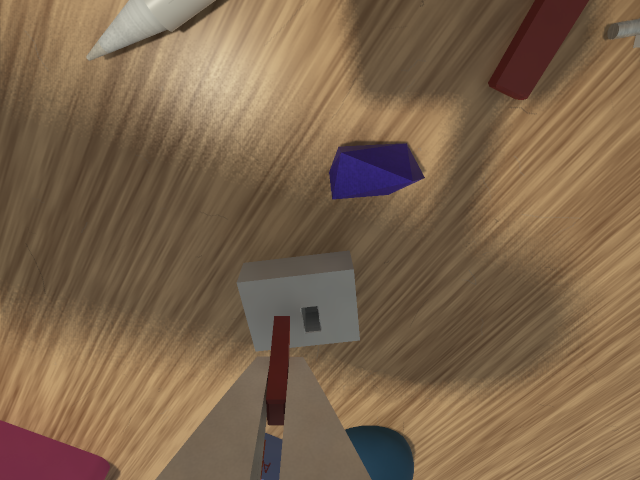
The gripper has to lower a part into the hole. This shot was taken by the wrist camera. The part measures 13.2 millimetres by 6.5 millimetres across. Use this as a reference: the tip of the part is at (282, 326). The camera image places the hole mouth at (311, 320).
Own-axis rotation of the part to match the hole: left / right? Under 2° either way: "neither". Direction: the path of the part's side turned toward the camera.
Left
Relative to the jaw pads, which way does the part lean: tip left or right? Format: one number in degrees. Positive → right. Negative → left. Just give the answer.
-1
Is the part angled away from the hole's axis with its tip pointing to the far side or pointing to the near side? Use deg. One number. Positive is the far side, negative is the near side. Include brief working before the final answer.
Tip at (282, 326)
30 mm back along its center line: (278, 387)
If it were straight, that would be at (276, 384)
The difference has a component of 3.2 px to the far side
At about 2.01 px/mm, that's 3.2 / 2.01 = 1.6 mm
Its back end leans asin(1.6 / 30) = 3° that way, so its tip points to the near side
So: -3
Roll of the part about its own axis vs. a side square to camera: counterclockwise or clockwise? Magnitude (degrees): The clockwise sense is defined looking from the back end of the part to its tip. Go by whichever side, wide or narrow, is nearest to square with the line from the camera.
Counterclockwise, 4°
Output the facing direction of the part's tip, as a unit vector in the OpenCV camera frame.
[-0.04, -0.49, 0.87]
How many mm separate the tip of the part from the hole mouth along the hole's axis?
5.7 mm
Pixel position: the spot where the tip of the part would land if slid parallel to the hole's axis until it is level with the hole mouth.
(283, 317)
